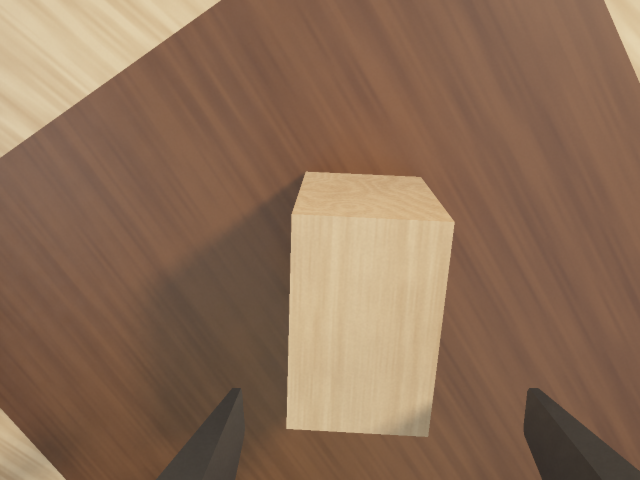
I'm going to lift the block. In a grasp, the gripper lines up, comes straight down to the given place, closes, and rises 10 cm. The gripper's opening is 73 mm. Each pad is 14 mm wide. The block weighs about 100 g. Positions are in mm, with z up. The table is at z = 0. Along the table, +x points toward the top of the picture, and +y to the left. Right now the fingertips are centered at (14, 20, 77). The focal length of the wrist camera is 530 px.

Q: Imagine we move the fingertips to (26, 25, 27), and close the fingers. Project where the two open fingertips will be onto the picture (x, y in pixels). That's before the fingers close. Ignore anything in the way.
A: (251, 291) and (464, 289)

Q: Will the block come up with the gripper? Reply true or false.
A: true
